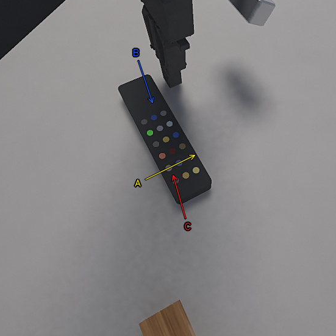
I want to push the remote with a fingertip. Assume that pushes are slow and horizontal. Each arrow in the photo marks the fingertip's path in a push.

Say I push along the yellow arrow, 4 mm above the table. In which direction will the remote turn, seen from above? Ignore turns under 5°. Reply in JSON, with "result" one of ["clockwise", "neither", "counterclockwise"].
{"result": "counterclockwise"}

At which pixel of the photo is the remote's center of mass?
(162, 134)

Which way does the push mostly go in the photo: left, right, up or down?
right
